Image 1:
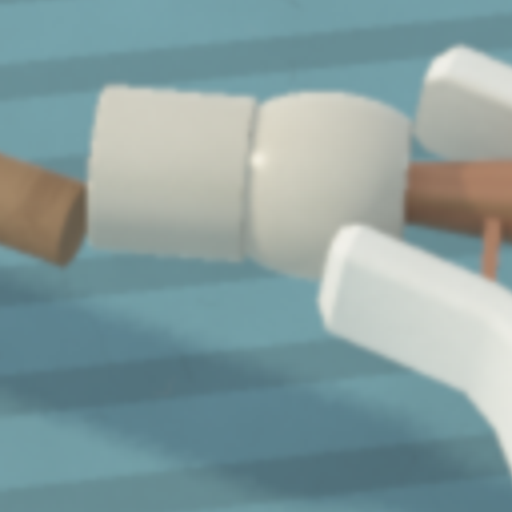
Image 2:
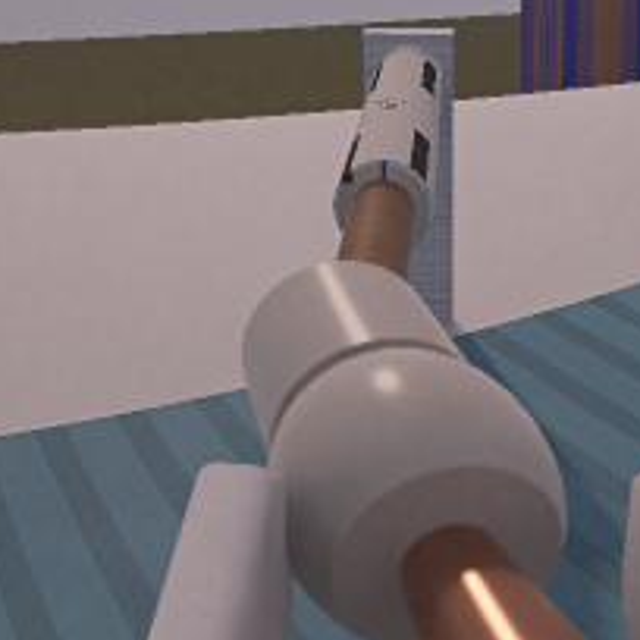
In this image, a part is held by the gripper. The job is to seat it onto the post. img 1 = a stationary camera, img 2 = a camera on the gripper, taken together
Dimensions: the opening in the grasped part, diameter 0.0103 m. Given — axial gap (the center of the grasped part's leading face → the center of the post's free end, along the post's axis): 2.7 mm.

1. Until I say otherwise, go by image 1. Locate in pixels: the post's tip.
[76, 226]
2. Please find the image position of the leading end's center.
[98, 167]
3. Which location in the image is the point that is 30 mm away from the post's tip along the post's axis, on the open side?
[326, 315]
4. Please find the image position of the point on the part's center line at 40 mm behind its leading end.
[467, 198]
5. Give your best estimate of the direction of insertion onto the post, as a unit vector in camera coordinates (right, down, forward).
[-0.92, -0.29, 0.25]
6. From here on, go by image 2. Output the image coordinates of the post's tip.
[340, 433]
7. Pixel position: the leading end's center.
[337, 349]
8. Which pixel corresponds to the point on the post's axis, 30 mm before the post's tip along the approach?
[301, 637]
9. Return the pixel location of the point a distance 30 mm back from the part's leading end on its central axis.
[434, 537]
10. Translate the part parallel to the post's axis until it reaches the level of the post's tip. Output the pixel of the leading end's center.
[340, 336]
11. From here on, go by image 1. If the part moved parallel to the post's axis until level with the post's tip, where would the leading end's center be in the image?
[75, 159]
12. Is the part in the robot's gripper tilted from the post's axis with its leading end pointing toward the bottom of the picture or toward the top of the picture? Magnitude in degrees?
Down, 14 deg
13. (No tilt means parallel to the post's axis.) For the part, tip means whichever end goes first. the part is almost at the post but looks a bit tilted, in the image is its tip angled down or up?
its tip is angled down.
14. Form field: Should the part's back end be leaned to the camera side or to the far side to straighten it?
The back end should be leaned 11° to the camera side.
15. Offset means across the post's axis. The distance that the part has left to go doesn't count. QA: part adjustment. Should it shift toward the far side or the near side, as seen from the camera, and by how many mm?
Far side, 8.2 mm
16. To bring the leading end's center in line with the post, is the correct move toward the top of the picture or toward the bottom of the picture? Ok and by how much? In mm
Down, 6.7 mm
